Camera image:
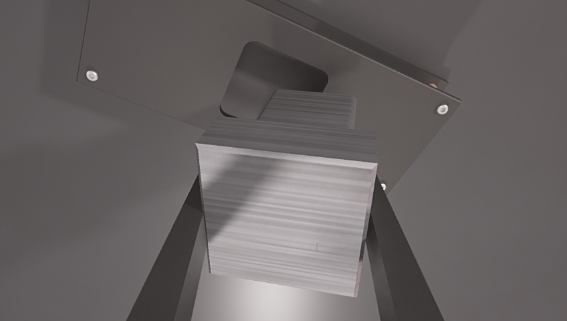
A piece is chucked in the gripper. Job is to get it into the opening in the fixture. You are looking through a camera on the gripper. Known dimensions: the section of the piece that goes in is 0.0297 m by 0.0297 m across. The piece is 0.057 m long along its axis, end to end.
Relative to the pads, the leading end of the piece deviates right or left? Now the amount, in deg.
right, 10°

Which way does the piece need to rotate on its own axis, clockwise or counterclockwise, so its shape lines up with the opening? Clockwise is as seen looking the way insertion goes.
clockwise

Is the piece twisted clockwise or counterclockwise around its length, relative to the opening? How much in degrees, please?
counterclockwise, 24°

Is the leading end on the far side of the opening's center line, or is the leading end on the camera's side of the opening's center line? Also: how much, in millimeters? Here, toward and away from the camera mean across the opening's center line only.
far side, 8 mm

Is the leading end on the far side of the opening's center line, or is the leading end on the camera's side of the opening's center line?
far side

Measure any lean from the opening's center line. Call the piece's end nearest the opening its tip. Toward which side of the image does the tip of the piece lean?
Right

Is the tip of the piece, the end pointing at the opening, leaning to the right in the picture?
Yes

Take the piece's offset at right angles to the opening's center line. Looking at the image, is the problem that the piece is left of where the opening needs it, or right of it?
It's right of it.

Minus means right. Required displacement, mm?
15 mm

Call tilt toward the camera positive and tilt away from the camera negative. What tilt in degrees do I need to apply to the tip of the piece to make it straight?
+6°

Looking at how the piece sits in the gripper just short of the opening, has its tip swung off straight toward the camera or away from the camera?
Its tip has swung 6° away from the camera.
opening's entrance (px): (272, 94)
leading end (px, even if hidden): (312, 129)
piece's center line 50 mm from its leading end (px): (286, 210)
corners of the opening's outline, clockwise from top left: (247, 36), (332, 74), (293, 143), (216, 113)
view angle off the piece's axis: 26°
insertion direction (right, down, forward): [0.02, -0.59, 0.81]
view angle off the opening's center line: 27°
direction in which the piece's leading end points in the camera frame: [0.20, -0.49, 0.85]
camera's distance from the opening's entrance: 15.7 cm
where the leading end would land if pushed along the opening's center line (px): (311, 111)
